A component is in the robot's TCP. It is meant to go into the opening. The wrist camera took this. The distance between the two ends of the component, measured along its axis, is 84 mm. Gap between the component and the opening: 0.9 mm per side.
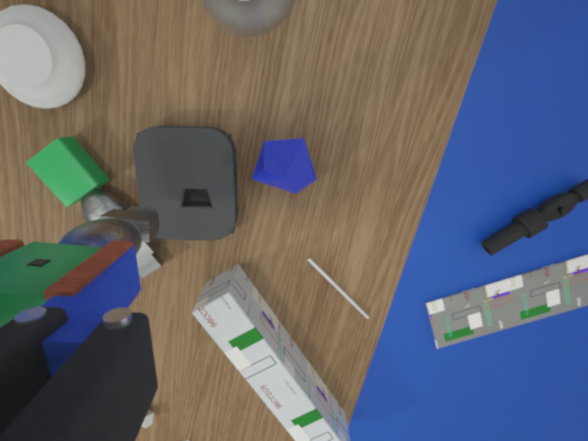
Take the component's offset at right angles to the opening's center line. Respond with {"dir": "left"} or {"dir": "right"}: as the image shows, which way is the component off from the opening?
{"dir": "left"}
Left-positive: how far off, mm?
15.7 mm
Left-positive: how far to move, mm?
-15.7 mm
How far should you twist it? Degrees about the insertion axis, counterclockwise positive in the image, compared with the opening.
+5
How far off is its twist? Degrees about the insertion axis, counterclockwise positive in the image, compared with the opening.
-5
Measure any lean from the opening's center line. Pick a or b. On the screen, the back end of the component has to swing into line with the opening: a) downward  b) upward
a
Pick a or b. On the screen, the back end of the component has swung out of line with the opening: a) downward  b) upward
b
